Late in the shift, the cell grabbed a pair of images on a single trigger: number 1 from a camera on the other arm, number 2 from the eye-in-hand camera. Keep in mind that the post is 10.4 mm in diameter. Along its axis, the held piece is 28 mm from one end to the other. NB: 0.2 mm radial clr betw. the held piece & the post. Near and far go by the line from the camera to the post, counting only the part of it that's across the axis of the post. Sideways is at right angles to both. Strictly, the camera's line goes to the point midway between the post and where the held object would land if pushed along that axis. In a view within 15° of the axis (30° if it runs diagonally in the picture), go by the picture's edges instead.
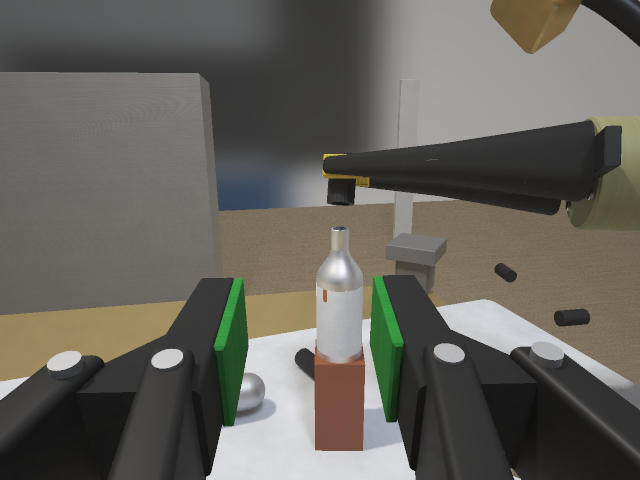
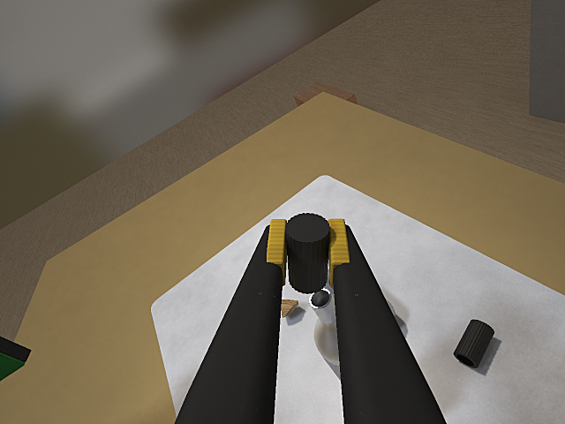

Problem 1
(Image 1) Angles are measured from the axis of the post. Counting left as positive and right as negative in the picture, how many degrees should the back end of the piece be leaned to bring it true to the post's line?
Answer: 3°
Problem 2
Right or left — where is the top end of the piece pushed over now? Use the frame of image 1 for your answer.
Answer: It is pushed over to the right.
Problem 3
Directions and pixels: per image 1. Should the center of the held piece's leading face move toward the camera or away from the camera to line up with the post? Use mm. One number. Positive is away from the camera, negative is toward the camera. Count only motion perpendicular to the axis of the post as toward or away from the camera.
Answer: 0
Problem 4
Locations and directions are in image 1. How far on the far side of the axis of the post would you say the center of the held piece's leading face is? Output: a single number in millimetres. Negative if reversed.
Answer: 0
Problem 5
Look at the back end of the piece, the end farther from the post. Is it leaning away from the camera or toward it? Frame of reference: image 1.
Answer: Away
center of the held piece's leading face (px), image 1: (340, 203)
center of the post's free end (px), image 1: (340, 228)
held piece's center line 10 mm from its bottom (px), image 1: (341, 186)
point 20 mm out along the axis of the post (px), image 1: (340, 194)
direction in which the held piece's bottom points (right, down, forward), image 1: [-0.07, 1.00, -0.07]
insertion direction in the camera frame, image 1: [0.01, 0.96, 0.29]
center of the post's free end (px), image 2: (320, 298)
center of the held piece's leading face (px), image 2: (307, 278)
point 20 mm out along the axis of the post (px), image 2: (302, 269)
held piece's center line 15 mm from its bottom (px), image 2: (307, 252)
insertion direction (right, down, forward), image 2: [0.41, 0.71, 0.57]
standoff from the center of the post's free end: 15 mm
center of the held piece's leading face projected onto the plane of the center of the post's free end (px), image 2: (320, 298)
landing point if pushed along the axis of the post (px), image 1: (340, 228)
